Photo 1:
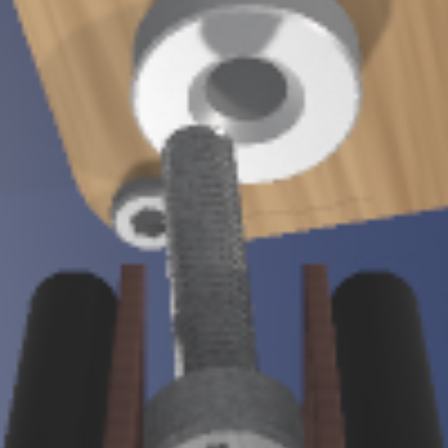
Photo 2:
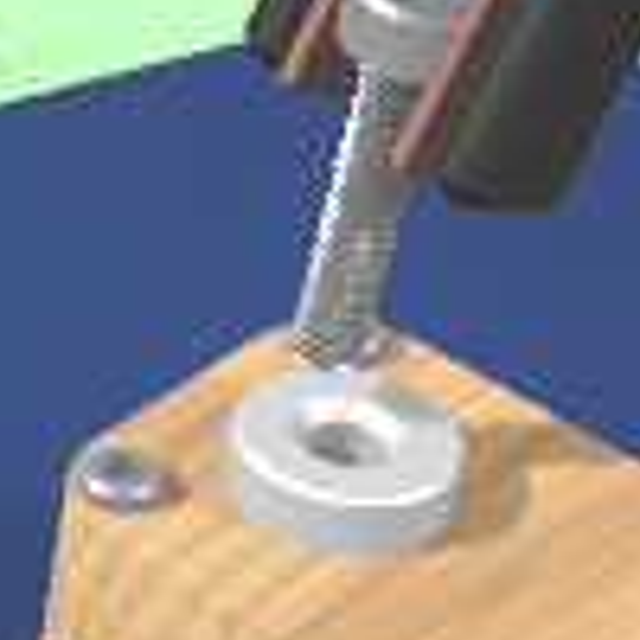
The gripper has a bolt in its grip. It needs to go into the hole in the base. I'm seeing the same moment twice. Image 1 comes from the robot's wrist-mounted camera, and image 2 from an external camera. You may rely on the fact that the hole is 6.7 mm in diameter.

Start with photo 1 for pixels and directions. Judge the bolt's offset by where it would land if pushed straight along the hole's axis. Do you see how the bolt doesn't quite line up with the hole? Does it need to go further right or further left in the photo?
It needs to go further right.
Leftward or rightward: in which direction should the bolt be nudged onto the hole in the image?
Rightward
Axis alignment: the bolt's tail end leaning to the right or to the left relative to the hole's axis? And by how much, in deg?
3.6° right
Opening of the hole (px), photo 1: (246, 100)
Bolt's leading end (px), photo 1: (197, 151)
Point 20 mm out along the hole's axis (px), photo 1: (247, 272)
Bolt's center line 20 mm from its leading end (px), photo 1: (213, 327)
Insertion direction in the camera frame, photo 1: [0.00, -0.67, 0.74]
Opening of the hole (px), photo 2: (348, 432)
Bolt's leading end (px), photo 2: (323, 351)
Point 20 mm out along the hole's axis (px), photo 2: (391, 225)
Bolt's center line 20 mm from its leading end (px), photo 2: (380, 148)
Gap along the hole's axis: 5.7 mm
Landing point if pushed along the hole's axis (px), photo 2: (312, 408)
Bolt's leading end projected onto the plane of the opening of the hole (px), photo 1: (198, 104)
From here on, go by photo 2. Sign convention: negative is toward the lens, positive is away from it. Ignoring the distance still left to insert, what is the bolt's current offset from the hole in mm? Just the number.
2.2
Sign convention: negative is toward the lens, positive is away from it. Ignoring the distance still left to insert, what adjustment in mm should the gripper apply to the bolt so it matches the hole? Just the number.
-2.2
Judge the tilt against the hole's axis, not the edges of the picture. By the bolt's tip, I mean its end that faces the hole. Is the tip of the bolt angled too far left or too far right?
Too far left
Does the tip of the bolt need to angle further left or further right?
Further right
